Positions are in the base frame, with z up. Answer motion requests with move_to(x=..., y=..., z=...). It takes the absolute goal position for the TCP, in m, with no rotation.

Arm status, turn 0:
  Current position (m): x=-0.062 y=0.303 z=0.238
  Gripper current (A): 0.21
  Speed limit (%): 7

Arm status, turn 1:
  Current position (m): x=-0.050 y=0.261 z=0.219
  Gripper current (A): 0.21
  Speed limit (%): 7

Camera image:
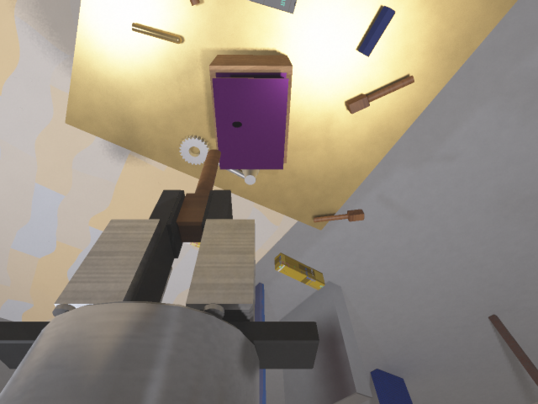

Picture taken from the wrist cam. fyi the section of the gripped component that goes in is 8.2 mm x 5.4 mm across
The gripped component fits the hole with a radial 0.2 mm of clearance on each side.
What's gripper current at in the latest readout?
0.21 A
